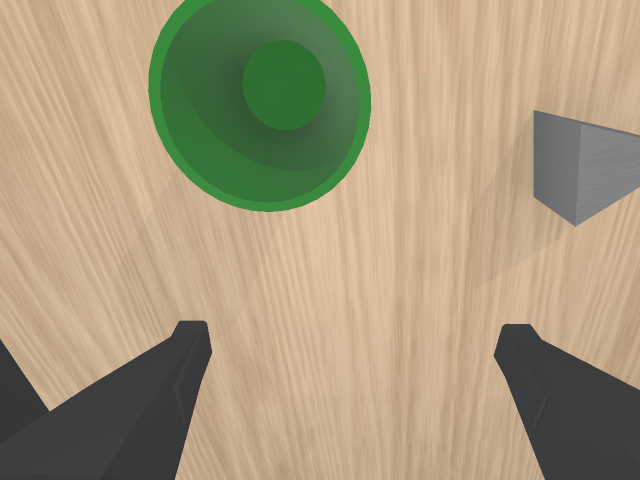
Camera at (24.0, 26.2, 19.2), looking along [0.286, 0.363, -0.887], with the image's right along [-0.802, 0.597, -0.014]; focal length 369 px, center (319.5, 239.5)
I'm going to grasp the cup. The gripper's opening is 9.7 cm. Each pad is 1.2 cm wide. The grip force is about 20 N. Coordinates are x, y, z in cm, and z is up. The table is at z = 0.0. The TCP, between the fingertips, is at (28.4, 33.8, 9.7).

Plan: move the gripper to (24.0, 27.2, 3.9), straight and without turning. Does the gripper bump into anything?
Yes.

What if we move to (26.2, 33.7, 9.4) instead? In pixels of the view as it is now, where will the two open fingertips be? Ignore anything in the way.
(258, 298) and (555, 301)

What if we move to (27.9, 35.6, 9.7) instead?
(255, 363) and (531, 366)

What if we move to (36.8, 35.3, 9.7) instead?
(92, 449) and (323, 453)

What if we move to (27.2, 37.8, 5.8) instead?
(312, 321) and (524, 323)

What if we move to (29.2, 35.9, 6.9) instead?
(250, 331) and (475, 334)

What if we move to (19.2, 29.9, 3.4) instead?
(357, 49) and (614, 50)

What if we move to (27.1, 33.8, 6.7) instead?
(253, 271) and (496, 273)

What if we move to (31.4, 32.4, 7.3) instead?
(149, 307) and (388, 309)
